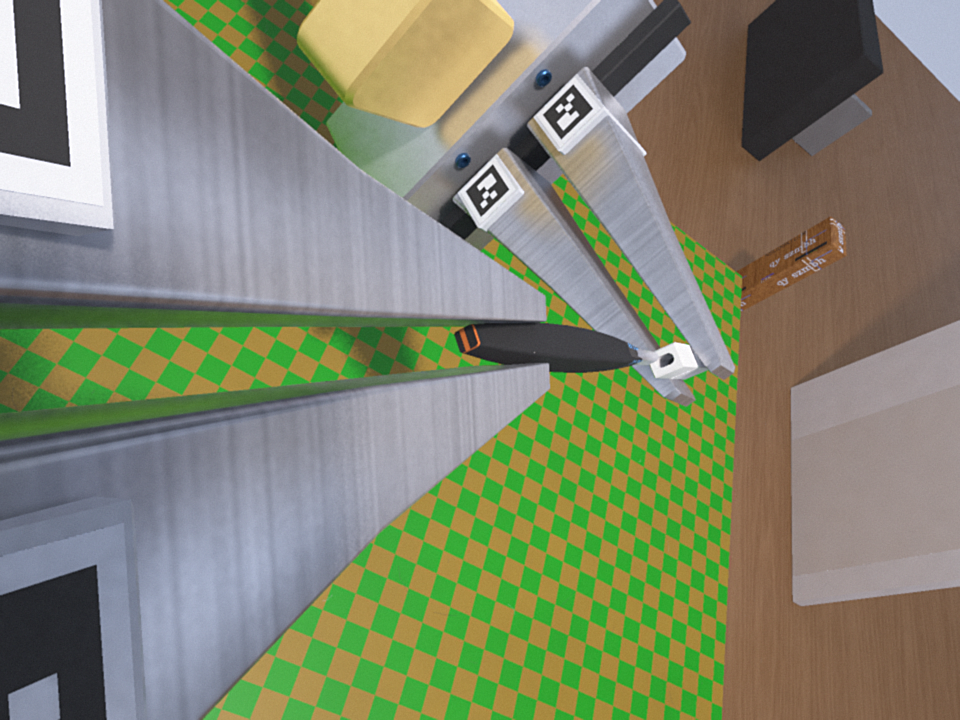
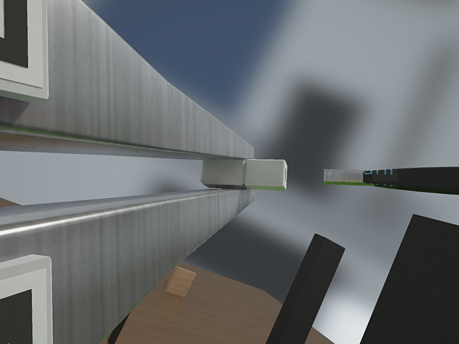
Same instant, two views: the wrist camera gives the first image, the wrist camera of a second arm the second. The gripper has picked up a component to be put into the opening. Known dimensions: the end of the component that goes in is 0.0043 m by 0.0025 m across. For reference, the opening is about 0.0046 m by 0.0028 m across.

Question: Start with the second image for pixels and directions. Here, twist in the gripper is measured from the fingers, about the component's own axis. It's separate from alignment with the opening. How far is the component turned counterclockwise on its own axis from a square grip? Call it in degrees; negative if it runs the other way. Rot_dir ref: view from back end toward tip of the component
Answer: 21
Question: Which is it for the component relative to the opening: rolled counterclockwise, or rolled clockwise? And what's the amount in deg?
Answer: 0°
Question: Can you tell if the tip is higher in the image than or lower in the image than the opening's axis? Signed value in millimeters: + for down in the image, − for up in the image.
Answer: 0.0
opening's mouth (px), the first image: [664, 360]
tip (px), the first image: [649, 358]
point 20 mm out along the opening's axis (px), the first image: [635, 357]
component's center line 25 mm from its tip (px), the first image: [606, 353]
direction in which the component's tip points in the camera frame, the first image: [0.54, 0.03, 0.84]
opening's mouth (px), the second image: [285, 175]
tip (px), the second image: [323, 176]
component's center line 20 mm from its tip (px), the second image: [402, 179]
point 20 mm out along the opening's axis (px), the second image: [359, 177]
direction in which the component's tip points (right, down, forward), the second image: [-0.96, -0.03, 0.28]
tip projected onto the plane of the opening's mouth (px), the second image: [285, 175]
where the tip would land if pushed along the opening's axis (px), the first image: [664, 360]
